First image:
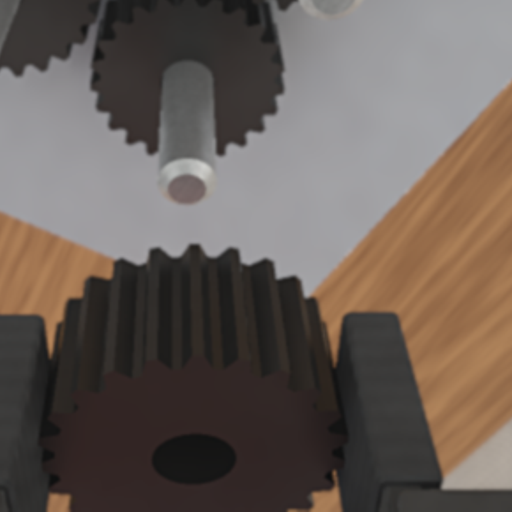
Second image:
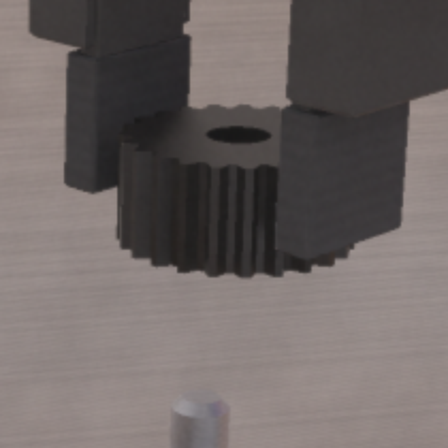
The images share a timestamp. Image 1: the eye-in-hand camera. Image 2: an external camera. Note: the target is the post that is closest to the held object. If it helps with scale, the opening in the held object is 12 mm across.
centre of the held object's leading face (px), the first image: (191, 344)
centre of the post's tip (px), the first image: (187, 189)
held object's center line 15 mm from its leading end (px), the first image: (193, 426)
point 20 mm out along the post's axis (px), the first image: (186, 267)
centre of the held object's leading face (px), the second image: (235, 240)
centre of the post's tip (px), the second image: (201, 396)
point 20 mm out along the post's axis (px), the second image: (205, 295)
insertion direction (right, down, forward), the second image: [0.00, 0.94, 0.35]
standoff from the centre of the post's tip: 29 mm
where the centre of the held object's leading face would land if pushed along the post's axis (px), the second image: (228, 383)
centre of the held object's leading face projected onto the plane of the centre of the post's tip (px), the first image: (191, 224)
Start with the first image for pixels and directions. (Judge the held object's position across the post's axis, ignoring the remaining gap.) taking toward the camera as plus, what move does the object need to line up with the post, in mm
+9 mm
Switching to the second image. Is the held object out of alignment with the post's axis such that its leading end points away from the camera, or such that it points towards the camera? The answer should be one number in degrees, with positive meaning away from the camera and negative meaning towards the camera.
-1
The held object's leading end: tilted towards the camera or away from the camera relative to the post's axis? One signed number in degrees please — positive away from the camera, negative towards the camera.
-1
